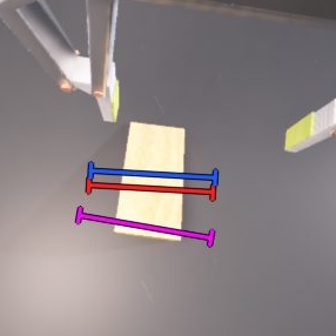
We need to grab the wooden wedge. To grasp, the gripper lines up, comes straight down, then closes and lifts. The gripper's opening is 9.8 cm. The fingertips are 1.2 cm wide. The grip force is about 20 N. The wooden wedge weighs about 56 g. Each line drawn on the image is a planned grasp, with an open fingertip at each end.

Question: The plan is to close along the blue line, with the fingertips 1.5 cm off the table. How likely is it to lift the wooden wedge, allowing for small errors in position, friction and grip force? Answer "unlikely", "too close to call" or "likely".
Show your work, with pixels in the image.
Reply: Open fingertips: (90, 170) and (215, 177)
Way in: clear.
The fingers overlap it by 0.9 cm from their tips.
Width at the pads: 4.6 cm
Once gripped, the pads press on it about 5° from head-on.
Weight: about 56 g
Center of mass: (150, 193), 1.5 cm horizontally from the middle of where it's gripped
The pads can hold that.
Answer: likely
